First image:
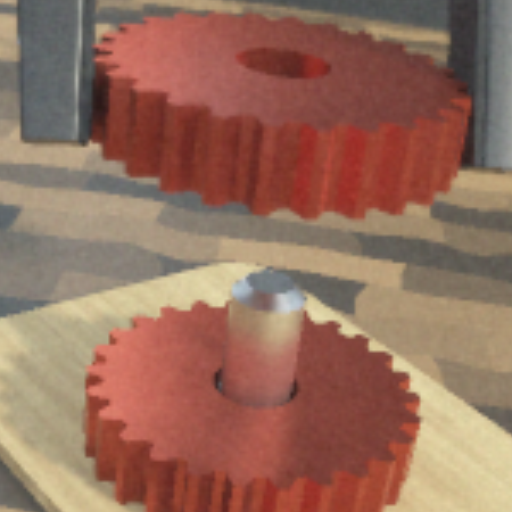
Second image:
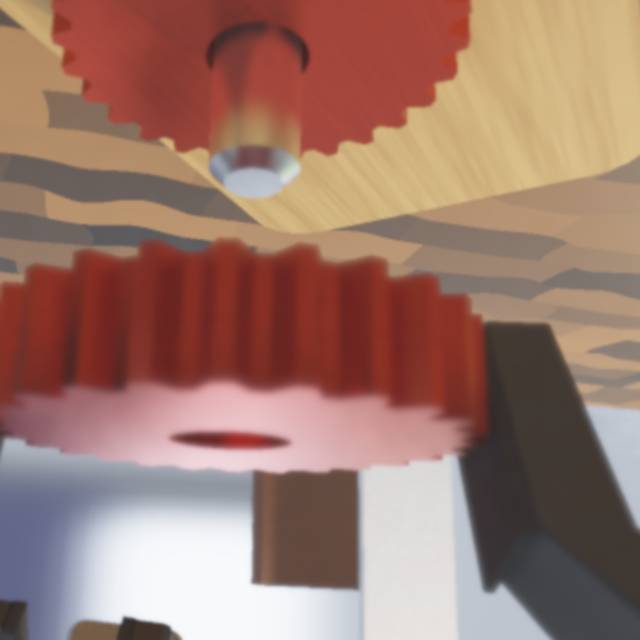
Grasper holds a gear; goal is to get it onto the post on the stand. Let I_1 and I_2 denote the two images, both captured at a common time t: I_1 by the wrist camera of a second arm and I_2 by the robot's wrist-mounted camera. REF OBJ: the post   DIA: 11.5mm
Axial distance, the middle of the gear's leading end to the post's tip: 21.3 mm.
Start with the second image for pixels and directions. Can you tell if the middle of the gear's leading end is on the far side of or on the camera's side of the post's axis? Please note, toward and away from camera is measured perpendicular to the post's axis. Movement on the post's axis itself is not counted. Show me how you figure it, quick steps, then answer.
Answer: The second image: leading end at [233, 337], post at [253, 183]
The first image: leading end at [273, 140], post at [270, 281]
Let g be the gap along the axis, d the offset away from the second image's camera, and s the offset to the right in the second image
s ≈ -1.7 mm
In the second image it looks 17.0 mm out along the axis: 0.88 g + 0.48 d = 17.0
In the first image it looks 20.3 mm out along the axis: 0.89 g - 0.45 d + 0.1 s = 20.3
Solving: g = 21.2 mm, d = -3.5 mm
So: Camera's side
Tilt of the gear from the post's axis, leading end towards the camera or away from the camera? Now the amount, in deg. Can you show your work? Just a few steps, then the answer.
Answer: Leading end at [233, 337]
10 mm back along its center line: [230, 423]
If it were straight, that would be at [230, 423]
The difference has a component of 0.0 px away from the camera
At about 1.65 px/mm, that's 0.0 / 1.65 = 0.0 mm
Its tail end leans asin(0.0 / 10) = 0° that way
So: 0 deg
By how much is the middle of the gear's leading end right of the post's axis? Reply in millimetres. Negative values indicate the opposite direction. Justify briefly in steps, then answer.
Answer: Leading end at [233, 337], post at [253, 183]
Gap along the axis ≈ 21.3 mm
Pushed straight on, it lands at [240, 169]
Its miss has a component of 13.6 px left
Scale that way ≈ 8.13 px/mm
Offset = 13.6 / 8.13 = 1.7 mm
So: -1.7
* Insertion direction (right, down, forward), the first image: [-0.07, 0.85, 0.52]
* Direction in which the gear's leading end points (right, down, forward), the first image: [-0.07, 0.85, 0.52]
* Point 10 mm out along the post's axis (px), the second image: [250, 258]
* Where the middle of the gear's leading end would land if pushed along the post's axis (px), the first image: [256, 270]
